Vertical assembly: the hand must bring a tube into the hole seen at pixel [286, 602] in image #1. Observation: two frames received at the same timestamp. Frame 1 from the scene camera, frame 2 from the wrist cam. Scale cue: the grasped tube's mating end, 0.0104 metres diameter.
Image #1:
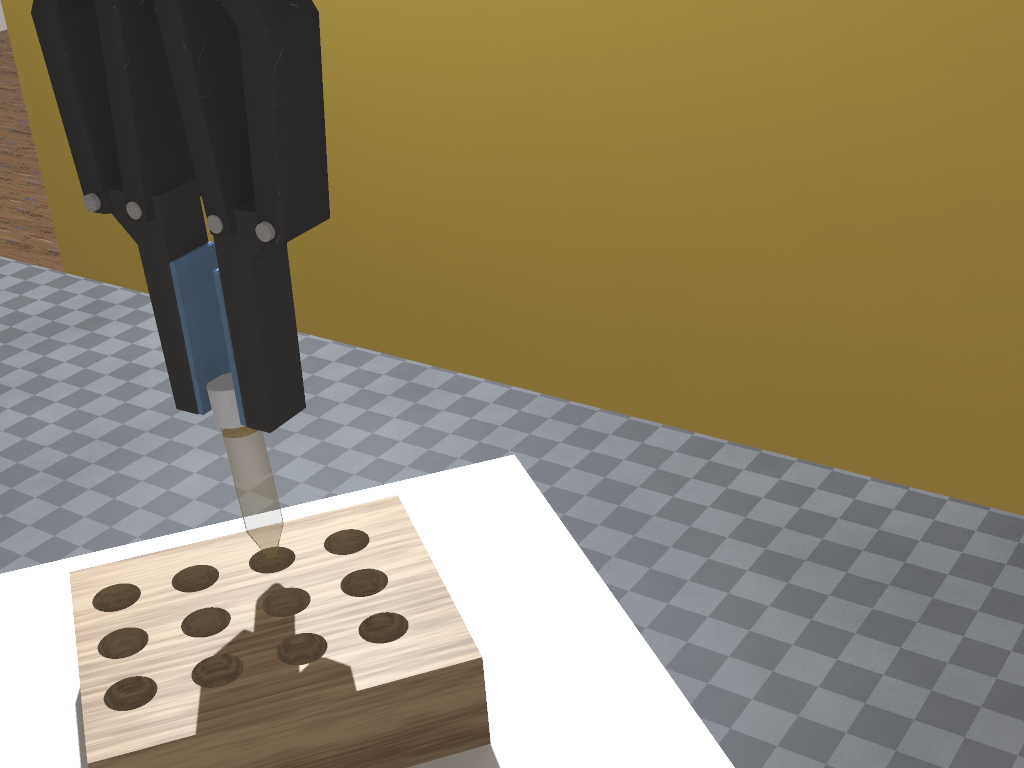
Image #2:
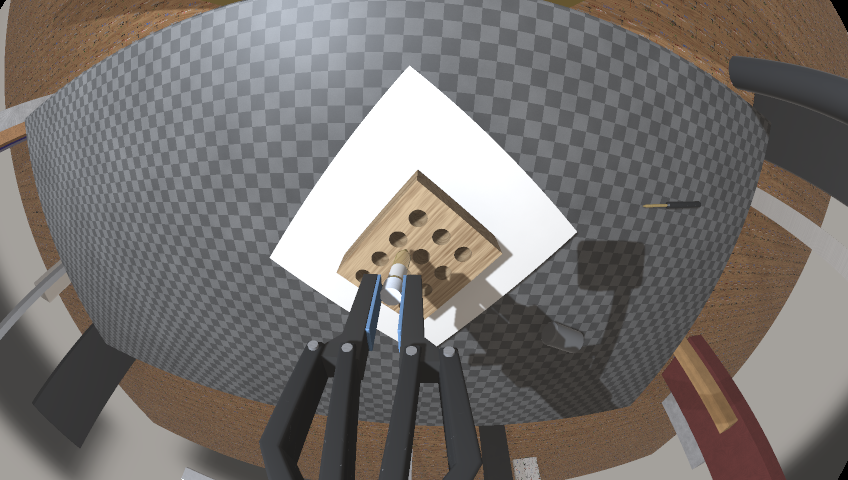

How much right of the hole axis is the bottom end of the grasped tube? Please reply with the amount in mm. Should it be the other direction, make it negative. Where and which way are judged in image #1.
-1.7
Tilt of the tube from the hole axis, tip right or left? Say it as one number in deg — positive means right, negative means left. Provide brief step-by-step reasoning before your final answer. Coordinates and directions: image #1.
Tip at x=271, y=555
50 mm back along its center line: x=232, y=392
If it were straight, that would be at x=243, y=397
The difference has a component of 10.1 px left
At about 3.88 px/mm, that's 10.1 / 3.88 = 2.6 mm
Its rear end leans asin(2.6 / 50) = 3° that way, so its tip points right
Answer: +3
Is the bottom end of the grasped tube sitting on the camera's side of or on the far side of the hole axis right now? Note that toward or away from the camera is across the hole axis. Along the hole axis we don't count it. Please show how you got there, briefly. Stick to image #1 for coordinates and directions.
Image #1: tip at x=271, y=555, hole at x=286, y=602
Image #2: tip at x=405, y=250, hole at x=421, y=256
Let g be the gap along the axis, d the offset away from image #1's camera, and s the offset to the right in image #1
s ≈ -1.7 mm
In image #1 it looks 13.4 mm out along the axis: 0.82 g + 0.58 d = 13.4
In image #2 it looks -4.0 mm out along the axis: 0.52 g - 0.6 d - 0.61 s = -4.0
Solving: g = 6.4 mm, d = 14.0 mm
Answer: far side
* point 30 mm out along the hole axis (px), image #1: x=270, y=508
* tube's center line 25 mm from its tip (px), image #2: x=399, y=269
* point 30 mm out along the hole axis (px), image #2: x=420, y=280
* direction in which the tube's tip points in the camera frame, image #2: [0.12, -0.47, 0.88]
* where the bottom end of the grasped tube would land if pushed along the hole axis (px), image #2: x=406, y=246
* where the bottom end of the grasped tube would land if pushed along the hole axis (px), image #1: x=275, y=574
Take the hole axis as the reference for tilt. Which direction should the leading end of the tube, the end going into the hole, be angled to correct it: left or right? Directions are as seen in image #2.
left
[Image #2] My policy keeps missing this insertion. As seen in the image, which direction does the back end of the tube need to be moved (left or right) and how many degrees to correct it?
Right, 6 degrees
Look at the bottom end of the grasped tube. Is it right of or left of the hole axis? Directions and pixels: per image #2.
left
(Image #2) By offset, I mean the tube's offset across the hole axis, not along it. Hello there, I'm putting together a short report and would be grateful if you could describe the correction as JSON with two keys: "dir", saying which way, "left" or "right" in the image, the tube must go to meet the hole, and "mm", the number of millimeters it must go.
{"dir": "right", "mm": 11.6}
